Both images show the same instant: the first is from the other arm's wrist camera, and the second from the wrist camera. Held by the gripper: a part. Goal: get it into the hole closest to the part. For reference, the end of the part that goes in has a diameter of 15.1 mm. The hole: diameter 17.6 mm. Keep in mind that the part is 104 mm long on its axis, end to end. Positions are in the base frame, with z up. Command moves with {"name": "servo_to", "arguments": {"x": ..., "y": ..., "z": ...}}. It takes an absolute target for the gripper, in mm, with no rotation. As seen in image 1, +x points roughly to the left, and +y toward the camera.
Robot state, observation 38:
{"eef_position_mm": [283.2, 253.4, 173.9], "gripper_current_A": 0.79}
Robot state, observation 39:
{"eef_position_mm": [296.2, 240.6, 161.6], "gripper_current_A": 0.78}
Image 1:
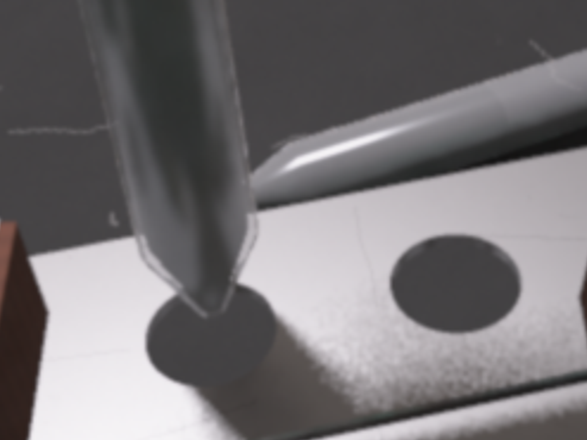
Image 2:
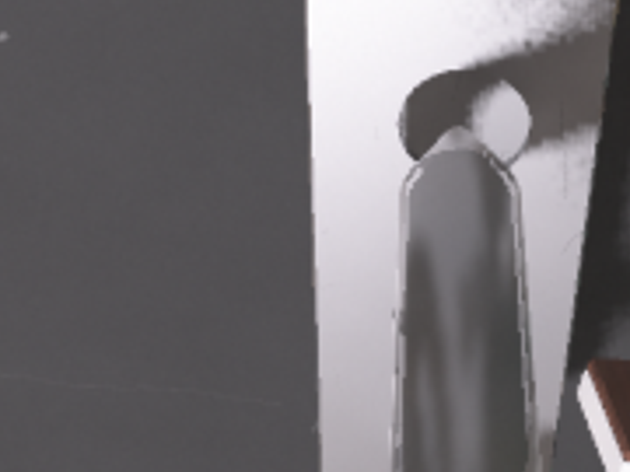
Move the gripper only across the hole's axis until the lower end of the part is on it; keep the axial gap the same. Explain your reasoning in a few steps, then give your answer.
Now at [296.2, 240.6, 161.6]
Move by [0.8, 0.6, 0.0]
x: 296.2 + 0.8 = 297.0
y: 240.6 + 0.6 = 241.2
z: 161.6 + 0.0 = 161.6
Answer: {"name": "servo_to", "arguments": {"x": 297.0, "y": 241.2, "z": 161.6}}
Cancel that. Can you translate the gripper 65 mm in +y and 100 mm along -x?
{"name": "servo_to", "arguments": {"x": 196.2, "y": 305.6, "z": 161.6}}
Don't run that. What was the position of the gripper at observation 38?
[283.2, 253.4, 173.9]
